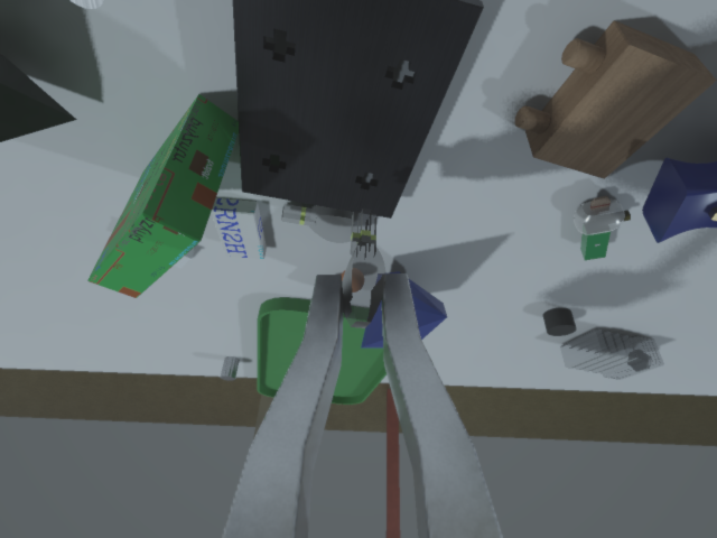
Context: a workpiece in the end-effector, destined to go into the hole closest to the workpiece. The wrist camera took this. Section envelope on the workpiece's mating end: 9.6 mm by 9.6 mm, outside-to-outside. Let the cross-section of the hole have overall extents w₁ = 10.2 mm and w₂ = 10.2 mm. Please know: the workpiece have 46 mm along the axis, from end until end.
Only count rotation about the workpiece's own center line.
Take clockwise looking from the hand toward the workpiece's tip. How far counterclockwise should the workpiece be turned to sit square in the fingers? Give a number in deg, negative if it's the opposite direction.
14
